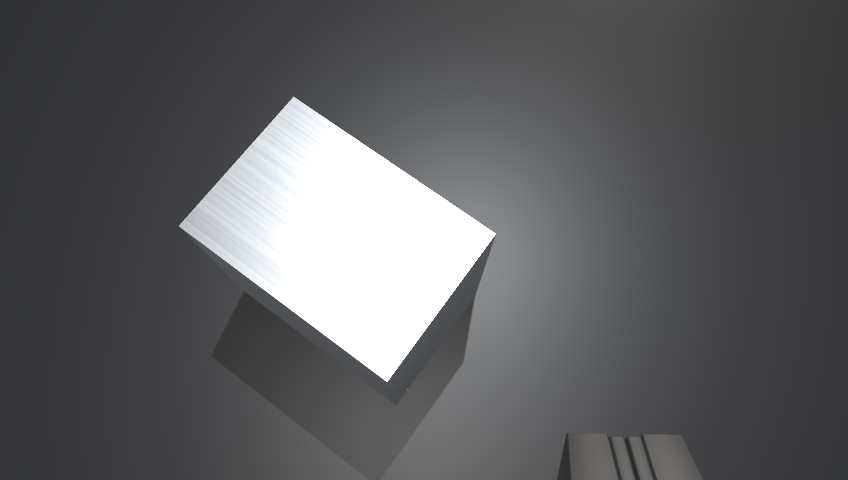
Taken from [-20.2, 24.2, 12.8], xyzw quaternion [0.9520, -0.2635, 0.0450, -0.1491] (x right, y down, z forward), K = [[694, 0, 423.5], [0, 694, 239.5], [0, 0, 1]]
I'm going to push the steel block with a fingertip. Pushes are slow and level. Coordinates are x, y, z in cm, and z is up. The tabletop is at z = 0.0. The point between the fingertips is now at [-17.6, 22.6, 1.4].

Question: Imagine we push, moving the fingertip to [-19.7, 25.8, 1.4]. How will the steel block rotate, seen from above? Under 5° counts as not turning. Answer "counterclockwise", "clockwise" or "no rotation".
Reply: clockwise
